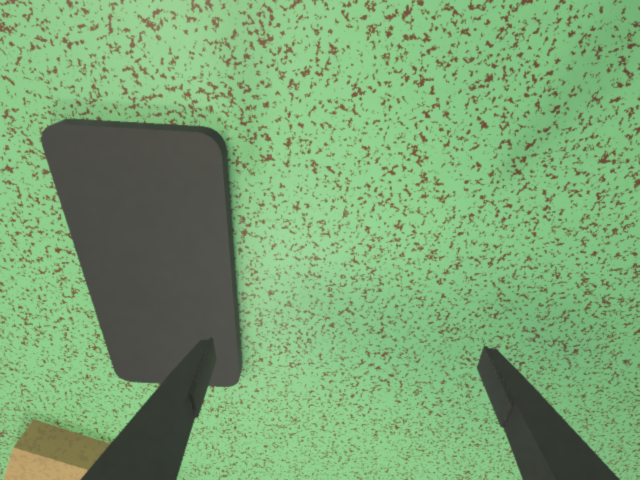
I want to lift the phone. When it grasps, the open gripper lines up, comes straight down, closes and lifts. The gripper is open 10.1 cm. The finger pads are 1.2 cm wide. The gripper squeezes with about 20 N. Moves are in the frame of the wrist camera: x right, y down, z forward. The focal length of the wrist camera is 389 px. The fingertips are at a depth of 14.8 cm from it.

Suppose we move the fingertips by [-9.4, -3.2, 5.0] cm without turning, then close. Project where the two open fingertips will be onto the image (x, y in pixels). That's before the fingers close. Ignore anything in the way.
[58, 258] and [255, 264]

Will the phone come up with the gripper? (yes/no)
yes

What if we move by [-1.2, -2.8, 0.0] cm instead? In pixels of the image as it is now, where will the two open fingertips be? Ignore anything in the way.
[184, 276] and [449, 283]

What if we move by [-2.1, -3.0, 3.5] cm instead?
[190, 264] and [404, 270]

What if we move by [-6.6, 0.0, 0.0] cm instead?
[42, 348] and [306, 356]

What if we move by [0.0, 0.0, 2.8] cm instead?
[231, 330] and [454, 337]

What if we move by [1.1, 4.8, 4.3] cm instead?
[260, 421] and [466, 428]

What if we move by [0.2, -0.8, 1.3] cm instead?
[227, 321] and [471, 328]

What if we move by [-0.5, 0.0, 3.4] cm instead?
[224, 328] and [439, 334]
